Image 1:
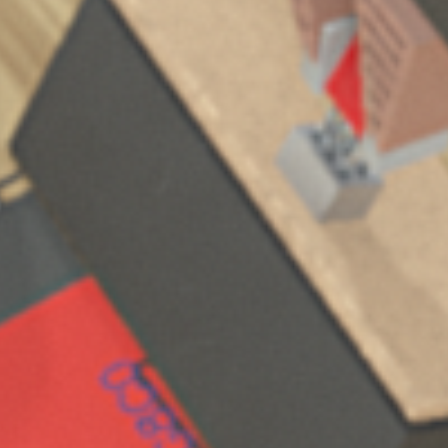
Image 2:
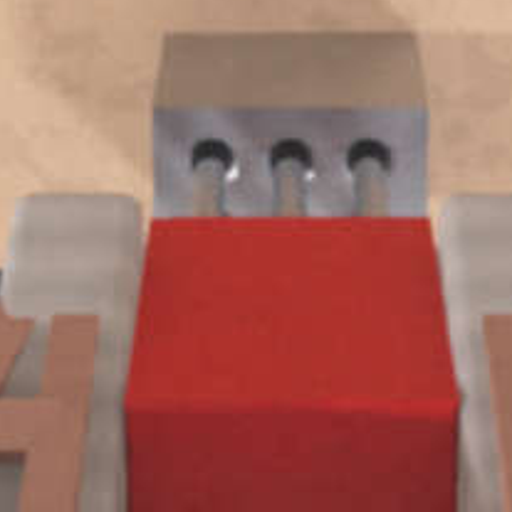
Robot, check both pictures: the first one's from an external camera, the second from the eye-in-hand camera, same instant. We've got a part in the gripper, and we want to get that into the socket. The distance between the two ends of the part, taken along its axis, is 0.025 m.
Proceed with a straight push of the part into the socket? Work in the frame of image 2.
Yes. It's lined up and straight, so slide it straight in.
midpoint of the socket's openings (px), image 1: (340, 154)
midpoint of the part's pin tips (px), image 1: (343, 149)
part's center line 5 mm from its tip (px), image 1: (354, 131)
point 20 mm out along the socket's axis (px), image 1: (384, 81)
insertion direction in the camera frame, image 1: [-0.47, 0.66, 0.59]
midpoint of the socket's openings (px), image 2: (290, 197)
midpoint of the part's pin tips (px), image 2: (289, 208)
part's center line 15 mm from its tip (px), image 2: (290, 367)
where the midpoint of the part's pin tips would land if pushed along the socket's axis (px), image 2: (289, 196)
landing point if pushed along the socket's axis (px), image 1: (340, 154)
